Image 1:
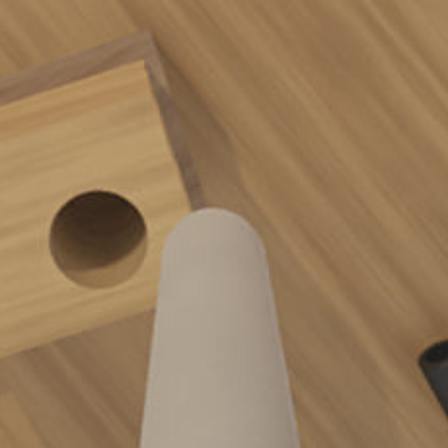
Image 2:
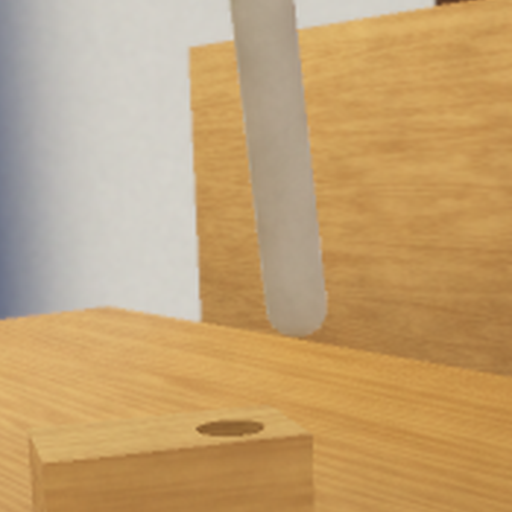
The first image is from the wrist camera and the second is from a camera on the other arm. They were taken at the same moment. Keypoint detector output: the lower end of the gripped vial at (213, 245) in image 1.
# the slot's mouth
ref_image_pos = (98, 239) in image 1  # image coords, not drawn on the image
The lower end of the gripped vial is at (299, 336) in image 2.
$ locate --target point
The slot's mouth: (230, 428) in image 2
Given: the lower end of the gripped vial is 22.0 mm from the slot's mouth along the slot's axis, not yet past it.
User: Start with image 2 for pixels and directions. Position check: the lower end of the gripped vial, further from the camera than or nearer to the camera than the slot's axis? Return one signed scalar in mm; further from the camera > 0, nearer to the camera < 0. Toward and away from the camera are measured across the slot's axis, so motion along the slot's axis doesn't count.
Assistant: 4.9
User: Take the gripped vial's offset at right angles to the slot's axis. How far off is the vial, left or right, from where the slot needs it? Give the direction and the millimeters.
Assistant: 18.1 mm right
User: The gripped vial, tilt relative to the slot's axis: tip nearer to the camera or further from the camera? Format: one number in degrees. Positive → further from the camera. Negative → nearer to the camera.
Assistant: 1.6
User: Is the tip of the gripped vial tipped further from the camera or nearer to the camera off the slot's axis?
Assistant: Further
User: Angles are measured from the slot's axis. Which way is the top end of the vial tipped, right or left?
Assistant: It's tipped left.
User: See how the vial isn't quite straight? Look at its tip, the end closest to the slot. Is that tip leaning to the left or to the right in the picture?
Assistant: Right
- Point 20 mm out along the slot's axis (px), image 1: (96, 275)
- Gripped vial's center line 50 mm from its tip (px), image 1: (217, 391)
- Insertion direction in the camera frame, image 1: [0.01, -0.03, 1.00]
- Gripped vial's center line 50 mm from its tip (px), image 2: (277, 136)
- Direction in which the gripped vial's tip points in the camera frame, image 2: [0.12, 0.97, 0.22]
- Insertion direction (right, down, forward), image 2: [0.04, 0.98, 0.20]
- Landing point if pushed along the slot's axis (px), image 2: (302, 421)
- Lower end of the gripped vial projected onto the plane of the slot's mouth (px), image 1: (201, 209)
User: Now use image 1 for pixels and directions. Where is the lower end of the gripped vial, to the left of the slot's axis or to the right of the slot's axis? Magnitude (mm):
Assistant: Right, 18.5 mm
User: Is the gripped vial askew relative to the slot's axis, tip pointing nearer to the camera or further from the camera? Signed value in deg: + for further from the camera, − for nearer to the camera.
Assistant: -1.1
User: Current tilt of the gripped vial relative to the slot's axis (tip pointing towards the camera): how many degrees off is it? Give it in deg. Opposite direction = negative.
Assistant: 1.1
